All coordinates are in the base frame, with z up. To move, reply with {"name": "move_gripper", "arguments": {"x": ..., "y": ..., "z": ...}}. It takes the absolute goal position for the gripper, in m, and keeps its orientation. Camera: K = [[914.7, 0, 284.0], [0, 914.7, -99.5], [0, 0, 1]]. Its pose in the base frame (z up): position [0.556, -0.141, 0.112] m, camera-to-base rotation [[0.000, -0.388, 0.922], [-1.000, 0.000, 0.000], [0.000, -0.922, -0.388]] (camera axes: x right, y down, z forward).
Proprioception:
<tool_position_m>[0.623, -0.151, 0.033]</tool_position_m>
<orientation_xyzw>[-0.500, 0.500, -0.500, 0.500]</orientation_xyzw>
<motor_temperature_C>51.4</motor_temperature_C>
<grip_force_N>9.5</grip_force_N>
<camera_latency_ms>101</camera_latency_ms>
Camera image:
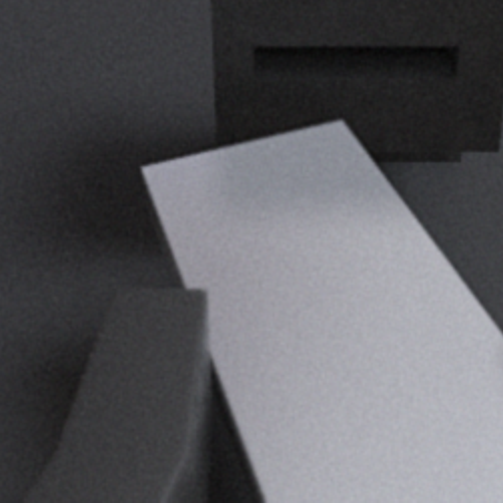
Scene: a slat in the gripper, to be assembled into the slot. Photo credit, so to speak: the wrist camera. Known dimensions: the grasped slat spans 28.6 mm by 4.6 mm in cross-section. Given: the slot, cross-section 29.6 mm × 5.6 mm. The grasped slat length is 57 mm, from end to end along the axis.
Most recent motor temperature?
51.4 C
